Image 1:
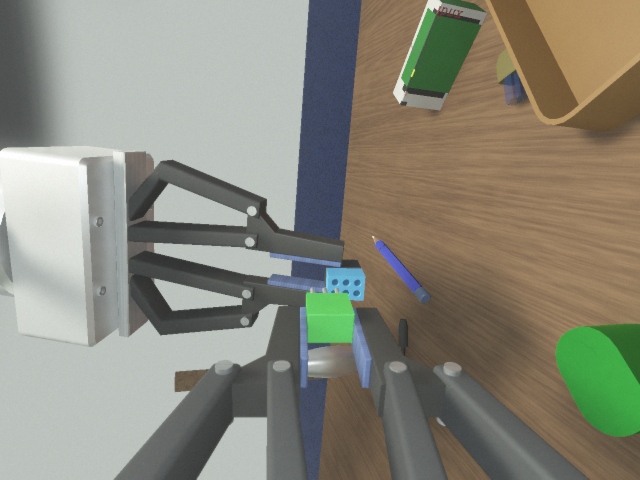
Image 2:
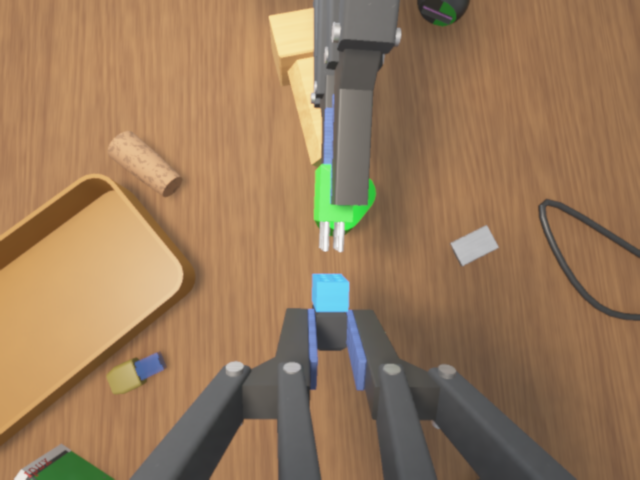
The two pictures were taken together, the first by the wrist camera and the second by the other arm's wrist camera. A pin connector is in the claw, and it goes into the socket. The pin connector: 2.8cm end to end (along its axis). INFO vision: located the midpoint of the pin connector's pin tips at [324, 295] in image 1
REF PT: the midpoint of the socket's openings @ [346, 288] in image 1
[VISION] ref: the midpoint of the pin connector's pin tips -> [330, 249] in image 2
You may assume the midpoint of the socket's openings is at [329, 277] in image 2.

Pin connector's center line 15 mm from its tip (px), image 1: [327, 311]
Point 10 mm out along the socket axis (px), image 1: [348, 297]
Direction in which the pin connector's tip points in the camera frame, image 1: [-0.07, -0.28, 0.96]
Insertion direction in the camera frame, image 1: [-0.05, -0.26, 0.96]
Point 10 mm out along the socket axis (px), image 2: [330, 251]
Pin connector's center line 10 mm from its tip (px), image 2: [332, 220]
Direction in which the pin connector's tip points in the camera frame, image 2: [-0.04, 1.00, 0.07]
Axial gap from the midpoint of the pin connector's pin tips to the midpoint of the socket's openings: 12.1 mm
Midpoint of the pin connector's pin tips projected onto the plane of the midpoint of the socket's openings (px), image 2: [330, 283]
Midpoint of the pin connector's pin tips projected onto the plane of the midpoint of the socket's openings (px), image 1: [322, 284]

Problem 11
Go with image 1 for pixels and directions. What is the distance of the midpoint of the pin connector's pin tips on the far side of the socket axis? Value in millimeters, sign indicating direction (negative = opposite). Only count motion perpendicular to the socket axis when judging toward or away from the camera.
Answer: -4.2

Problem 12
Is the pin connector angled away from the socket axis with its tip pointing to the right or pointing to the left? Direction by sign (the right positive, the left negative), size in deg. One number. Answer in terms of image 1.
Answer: -1

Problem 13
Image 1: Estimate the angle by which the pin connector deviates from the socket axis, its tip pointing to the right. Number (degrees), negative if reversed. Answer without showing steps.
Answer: -1

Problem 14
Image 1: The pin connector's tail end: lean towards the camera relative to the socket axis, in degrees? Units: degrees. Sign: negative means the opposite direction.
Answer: -1

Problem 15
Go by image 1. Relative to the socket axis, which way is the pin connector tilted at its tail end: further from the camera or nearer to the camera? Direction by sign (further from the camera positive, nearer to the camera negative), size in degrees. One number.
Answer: 1

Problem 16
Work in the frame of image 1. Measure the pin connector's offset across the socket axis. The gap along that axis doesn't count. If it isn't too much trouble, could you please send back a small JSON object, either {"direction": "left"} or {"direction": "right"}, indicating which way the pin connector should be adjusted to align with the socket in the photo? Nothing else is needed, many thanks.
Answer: {"direction": "right"}

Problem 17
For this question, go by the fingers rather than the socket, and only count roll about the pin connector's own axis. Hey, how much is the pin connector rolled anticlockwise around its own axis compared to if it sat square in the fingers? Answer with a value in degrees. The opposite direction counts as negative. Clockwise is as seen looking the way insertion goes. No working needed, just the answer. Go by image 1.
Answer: 0
